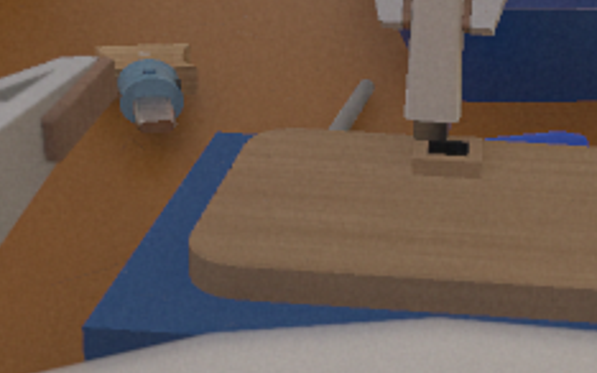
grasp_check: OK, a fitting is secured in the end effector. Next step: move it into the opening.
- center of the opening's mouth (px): (448,147)
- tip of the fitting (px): (431,134)
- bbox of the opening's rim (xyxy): [427, 139, 468, 156]
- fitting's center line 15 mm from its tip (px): (434,70)
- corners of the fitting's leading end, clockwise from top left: (417,125), (450,128), (446,142), (412,139)
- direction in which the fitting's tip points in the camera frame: [-0.06, 0.93, 0.37]
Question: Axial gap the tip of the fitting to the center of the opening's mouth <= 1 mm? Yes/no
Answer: yes
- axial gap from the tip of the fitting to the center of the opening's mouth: 1 mm
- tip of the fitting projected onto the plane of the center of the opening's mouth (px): (431,136)
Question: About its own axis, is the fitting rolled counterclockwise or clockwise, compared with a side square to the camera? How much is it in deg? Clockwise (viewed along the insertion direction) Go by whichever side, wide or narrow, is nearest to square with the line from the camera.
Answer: Unclear from this view: probably between 13.0 degrees clockwise and 23.0 degrees counterclockwise. A closer look or another angle would help.
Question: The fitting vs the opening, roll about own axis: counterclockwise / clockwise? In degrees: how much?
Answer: Unclear from this view: probably between 10.0 degrees clockwise and 26.0 degrees counterclockwise. I'd look again from closer, or from another side.
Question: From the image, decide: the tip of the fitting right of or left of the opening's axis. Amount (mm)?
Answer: 4 mm left
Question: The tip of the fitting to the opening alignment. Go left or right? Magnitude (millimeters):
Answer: 4 mm right
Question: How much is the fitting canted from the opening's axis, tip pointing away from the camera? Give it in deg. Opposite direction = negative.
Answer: +4.2
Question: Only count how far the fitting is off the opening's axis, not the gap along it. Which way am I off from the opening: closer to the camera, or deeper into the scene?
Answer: Deeper into the scene.
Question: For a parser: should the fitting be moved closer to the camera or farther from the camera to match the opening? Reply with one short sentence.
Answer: It should be moved closer to the camera.
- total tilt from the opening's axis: 4.2 degrees
